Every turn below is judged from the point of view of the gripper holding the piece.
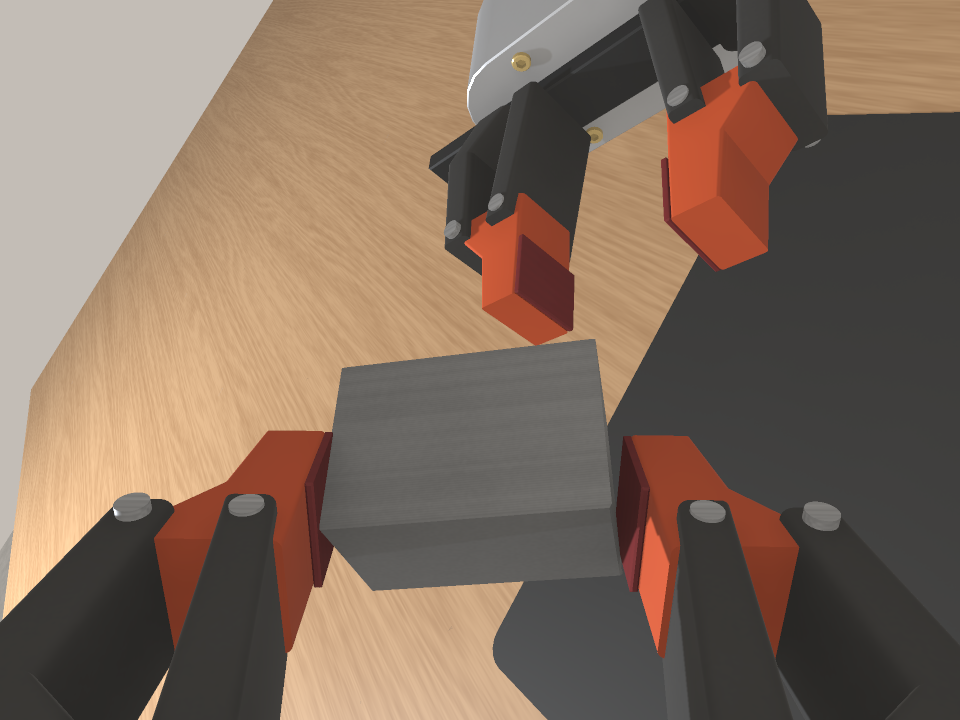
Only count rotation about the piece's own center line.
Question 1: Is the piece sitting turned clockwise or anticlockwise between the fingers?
anticlockwise
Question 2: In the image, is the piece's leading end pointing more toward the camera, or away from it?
away
